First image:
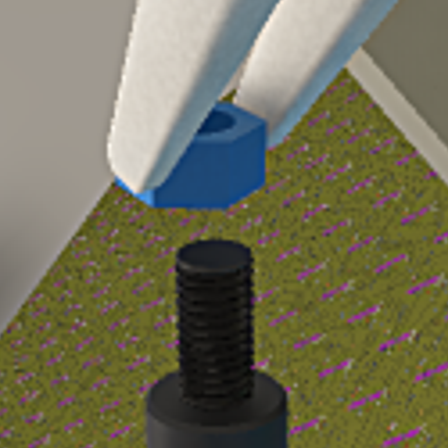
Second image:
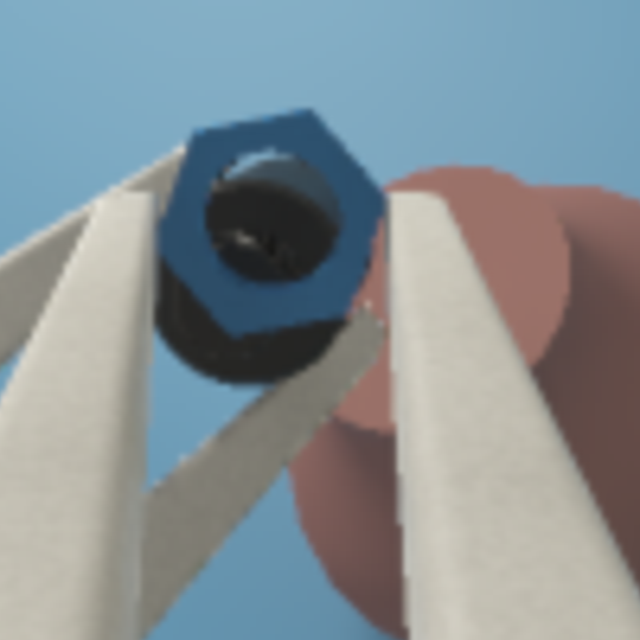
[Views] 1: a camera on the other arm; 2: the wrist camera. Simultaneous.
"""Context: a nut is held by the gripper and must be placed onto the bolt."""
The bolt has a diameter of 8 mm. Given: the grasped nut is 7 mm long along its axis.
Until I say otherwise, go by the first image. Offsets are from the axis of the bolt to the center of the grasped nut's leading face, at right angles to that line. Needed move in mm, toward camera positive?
6.1 mm
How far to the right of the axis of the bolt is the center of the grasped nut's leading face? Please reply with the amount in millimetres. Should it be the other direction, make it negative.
-2.2
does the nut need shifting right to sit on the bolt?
yes
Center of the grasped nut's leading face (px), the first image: (190, 187)
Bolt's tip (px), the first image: (214, 253)
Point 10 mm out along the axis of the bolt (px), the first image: (212, 155)
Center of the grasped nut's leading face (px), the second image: (273, 216)
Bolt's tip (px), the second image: (230, 299)
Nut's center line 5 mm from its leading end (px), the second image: (271, 221)
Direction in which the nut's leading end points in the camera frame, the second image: [0.03, 0.02, 1.00]
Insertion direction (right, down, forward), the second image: [0.07, 0.03, 1.00]
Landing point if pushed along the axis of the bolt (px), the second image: (277, 213)
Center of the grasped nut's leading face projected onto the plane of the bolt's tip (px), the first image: (191, 229)
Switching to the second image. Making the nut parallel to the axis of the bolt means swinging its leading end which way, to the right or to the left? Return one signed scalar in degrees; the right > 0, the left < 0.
2
